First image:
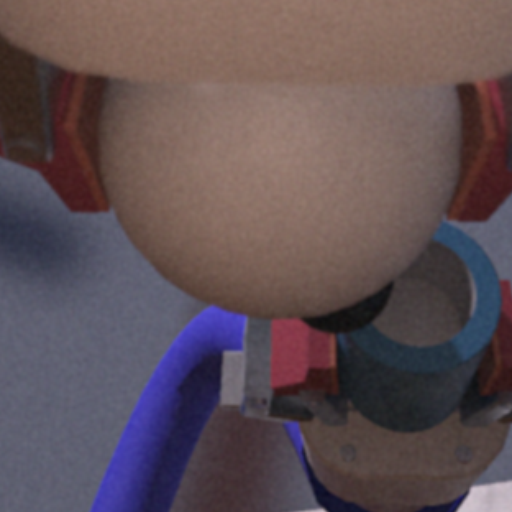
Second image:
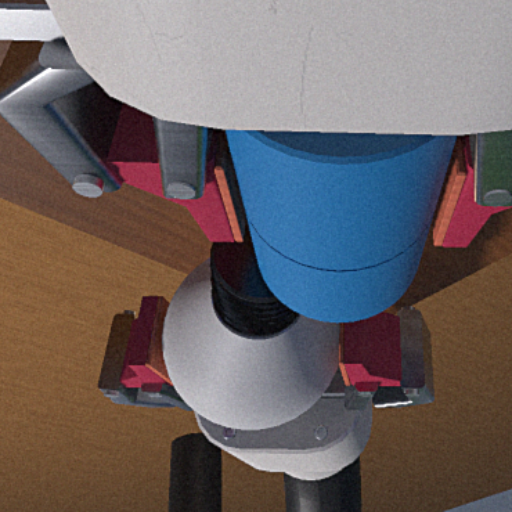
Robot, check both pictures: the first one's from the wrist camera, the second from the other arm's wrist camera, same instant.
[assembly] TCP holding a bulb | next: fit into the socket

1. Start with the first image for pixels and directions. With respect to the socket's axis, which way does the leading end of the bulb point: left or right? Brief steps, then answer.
Leading end at (338, 281)
50 mm back along its center line: (291, 166)
If it were straight, that would be at (333, 166)
The difference has a component of 41.5 px left
At about 5.82 px/mm, that's 41.5 / 5.82 = 7.1 mm
Its rear end leans asin(7.1 / 50) = 8° that way, so its leading end points right
Answer: right
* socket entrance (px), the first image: (416, 288)
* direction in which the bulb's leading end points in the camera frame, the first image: [0.24, 0.57, 0.79]
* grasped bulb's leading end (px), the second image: (264, 251)
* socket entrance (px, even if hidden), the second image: (338, 244)
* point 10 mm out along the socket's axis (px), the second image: (338, 262)
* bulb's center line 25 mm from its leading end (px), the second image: (259, 292)
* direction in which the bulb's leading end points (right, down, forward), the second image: [0.16, -0.55, -0.82]
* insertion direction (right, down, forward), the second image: [0.02, -0.54, -0.84]
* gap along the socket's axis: 3.9 mm
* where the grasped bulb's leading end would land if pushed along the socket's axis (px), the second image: (262, 243)
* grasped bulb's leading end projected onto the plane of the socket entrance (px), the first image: (338, 287)
